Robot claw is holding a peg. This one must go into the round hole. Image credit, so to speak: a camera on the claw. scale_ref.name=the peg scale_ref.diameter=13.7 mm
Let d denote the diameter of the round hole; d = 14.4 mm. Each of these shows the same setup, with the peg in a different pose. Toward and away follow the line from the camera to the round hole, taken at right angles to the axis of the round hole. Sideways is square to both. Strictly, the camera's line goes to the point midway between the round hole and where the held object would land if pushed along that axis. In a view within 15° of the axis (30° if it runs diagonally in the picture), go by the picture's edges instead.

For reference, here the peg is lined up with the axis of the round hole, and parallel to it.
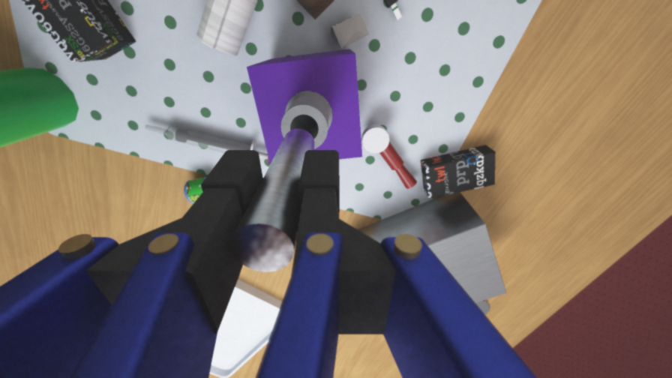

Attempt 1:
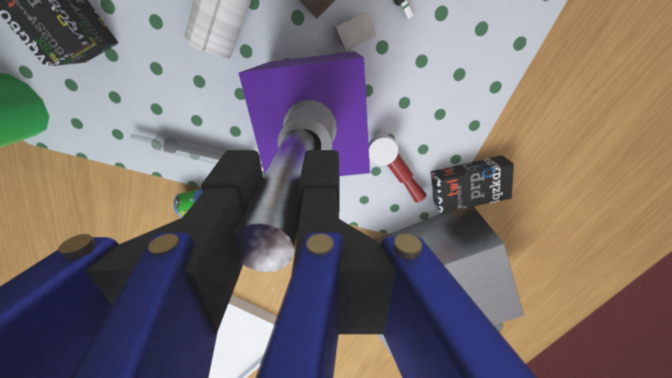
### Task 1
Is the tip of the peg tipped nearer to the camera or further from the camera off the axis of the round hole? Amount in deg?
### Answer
0.0°
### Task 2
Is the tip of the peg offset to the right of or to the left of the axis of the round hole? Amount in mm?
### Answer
3 mm left
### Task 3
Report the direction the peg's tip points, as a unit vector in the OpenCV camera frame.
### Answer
[0.00, -0.48, 0.88]

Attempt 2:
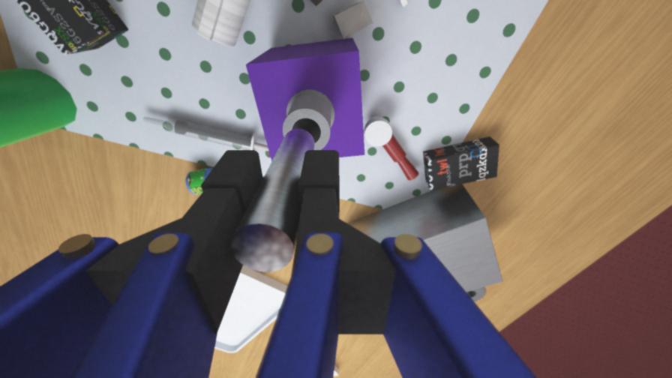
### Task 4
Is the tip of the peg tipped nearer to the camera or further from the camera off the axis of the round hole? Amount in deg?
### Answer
4.9° further
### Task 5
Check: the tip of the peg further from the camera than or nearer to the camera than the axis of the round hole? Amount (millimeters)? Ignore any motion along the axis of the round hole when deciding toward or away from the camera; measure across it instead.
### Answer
2 mm nearer
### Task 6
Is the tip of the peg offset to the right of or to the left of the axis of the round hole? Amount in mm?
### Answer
2 mm left
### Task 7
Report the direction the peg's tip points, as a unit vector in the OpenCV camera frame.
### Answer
[0.00, -0.48, 0.88]

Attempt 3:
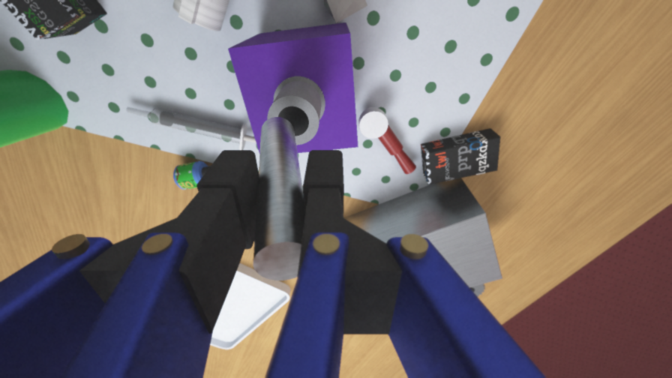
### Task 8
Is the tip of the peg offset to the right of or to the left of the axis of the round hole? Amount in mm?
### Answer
5 mm left
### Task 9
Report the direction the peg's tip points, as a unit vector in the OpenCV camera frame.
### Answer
[-0.18, -0.60, 0.78]

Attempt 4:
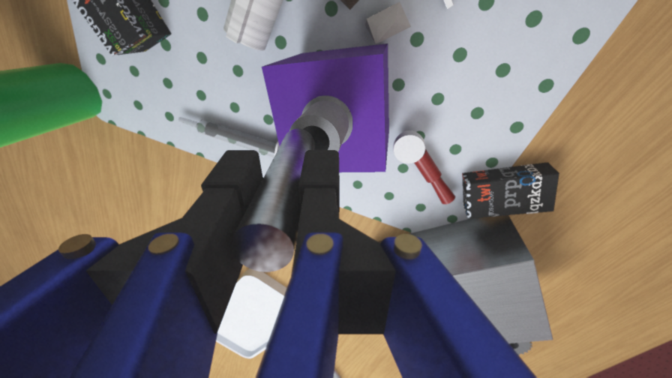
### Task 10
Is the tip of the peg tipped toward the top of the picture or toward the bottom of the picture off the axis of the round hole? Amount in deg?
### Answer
2.7° down
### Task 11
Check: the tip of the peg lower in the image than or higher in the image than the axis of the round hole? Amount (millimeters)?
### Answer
0 mm
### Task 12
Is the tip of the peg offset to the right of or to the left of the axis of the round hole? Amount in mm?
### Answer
5 mm left
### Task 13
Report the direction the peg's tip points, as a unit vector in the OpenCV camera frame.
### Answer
[0.00, -0.48, 0.88]

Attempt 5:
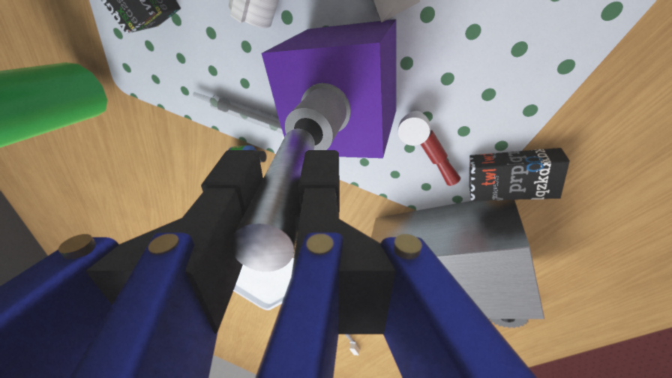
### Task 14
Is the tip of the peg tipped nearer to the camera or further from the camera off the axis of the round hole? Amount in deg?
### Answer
18.1° further
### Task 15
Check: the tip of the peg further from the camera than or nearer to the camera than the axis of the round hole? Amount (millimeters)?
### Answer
0 mm
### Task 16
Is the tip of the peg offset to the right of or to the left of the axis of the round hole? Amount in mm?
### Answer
0 mm
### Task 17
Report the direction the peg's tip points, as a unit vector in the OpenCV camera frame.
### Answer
[0.00, -0.48, 0.88]
